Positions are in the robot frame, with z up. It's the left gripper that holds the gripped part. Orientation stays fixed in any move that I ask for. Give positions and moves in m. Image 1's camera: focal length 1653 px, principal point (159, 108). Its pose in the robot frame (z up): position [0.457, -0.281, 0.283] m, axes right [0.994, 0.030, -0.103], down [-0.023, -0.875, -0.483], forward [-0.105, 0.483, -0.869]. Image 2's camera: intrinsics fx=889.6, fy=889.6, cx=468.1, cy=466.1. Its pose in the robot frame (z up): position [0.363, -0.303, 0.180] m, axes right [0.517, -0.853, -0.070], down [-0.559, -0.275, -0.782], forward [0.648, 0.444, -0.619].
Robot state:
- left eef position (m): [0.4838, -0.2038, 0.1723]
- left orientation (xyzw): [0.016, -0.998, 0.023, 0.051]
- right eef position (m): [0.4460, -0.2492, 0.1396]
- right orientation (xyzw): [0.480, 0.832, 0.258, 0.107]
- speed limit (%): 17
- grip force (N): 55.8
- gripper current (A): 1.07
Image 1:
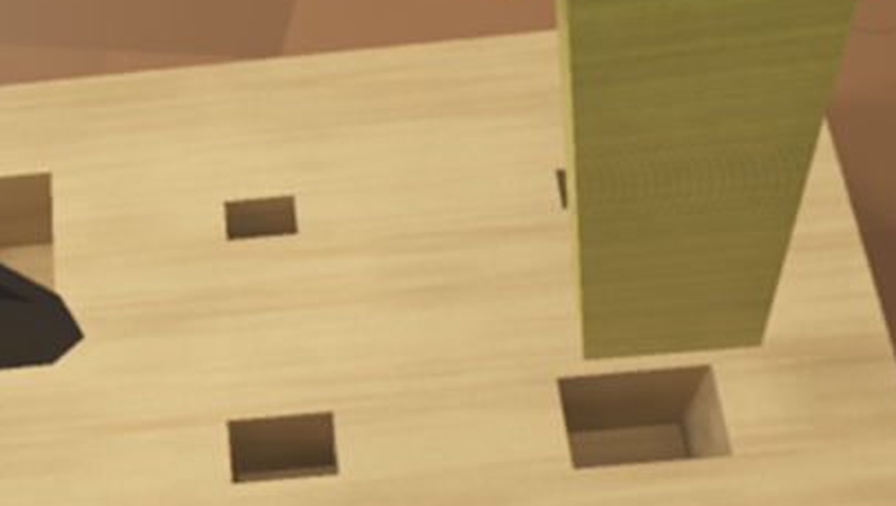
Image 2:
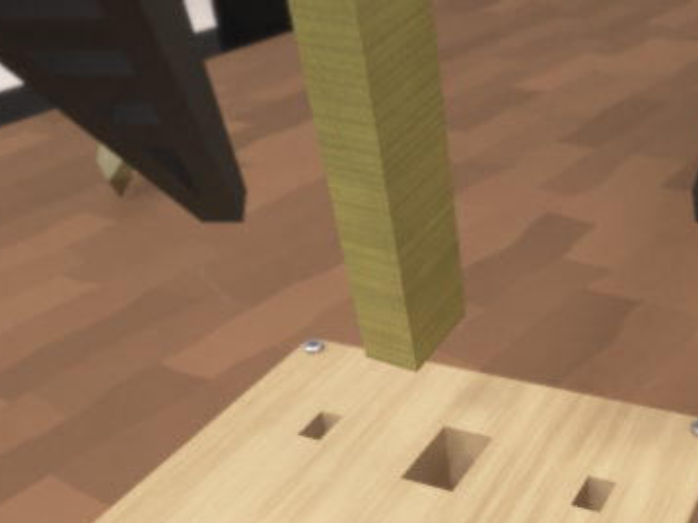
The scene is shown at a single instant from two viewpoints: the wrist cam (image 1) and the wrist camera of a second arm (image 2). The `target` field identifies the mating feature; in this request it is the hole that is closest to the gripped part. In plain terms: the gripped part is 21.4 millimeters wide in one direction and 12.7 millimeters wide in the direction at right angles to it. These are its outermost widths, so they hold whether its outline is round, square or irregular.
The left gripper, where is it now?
[0.4838, -0.2038, 0.1723]
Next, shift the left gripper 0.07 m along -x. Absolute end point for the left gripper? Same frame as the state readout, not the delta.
[0.4138, -0.2038, 0.1723]
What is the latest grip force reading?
55.8 N
